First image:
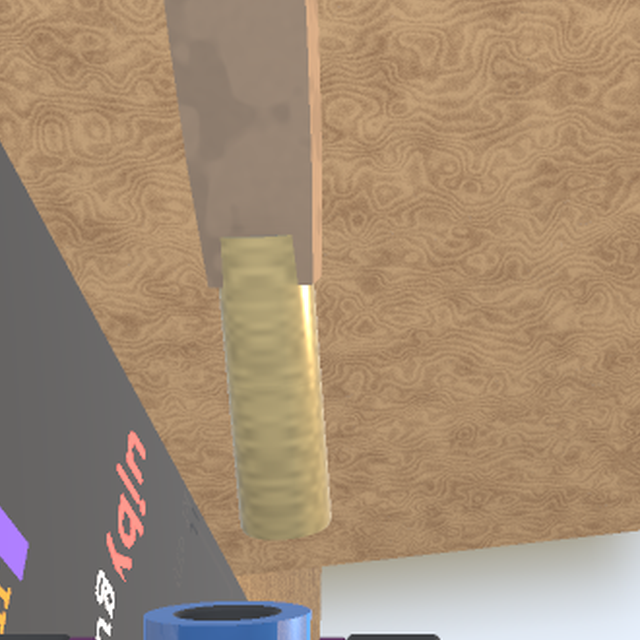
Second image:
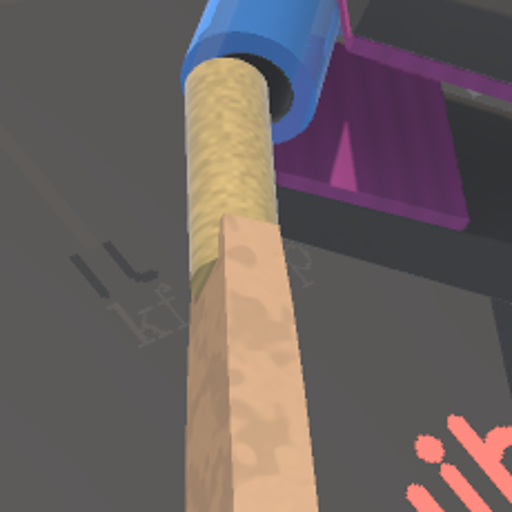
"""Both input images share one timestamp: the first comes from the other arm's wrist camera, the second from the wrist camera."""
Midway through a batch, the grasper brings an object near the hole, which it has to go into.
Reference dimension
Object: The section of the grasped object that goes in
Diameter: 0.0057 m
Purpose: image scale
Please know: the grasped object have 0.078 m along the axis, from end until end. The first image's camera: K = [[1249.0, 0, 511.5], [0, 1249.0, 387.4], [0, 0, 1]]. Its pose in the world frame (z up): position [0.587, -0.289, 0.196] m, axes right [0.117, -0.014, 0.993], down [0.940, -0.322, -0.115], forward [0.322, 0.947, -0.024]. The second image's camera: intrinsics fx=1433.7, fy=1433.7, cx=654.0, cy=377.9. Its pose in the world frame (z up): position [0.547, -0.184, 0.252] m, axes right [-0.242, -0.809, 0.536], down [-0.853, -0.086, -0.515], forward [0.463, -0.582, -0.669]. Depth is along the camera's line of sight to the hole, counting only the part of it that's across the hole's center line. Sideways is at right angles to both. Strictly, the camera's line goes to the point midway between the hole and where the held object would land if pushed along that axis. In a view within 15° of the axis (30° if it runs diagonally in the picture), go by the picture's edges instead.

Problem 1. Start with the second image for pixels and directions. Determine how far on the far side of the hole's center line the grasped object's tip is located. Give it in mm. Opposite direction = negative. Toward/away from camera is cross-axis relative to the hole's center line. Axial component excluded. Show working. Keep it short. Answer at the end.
The second image: tip at (226, 87), hole at (249, 90)
The first image: tip at (286, 525), hole at (228, 612)
Let g be the gap along the axis, d the offset away from the second image's camera, and s the offset to the right in the second image
s ≈ -1.5 mm
In the second image it looks 0.4 mm out along the axis: 0.59 g + 0.81 d + 0.01 s = 0.4
In the first image it looks 5.3 mm out along the axis: 0.99 g + 0.02 d - 0.14 s = 5.3
Solving: g = 5.2 mm, d = -3.3 mm
Answer: -3.3
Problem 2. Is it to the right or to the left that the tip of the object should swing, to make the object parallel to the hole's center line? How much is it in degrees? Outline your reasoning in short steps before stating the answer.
Tip at (226, 87)
30 mm back along its center line: (244, 433)
If it were straight, that would be at (116, 387)
The difference has a component of 138.1 px to the right
At about 18.17 px/mm, that's 138.1 / 18.17 = 7.6 mm
Its rear end leans asin(7.6 / 30) = 15° that way, so its tip points to the left
Answer: Right, 15°
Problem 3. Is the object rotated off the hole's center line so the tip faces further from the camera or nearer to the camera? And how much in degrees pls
Nearer, 3°
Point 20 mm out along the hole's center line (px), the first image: (230, 289)
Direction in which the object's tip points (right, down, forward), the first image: [0.04, 0.97, 0.23]
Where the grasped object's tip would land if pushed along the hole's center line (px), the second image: (241, 47)
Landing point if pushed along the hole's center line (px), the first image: (286, 608)
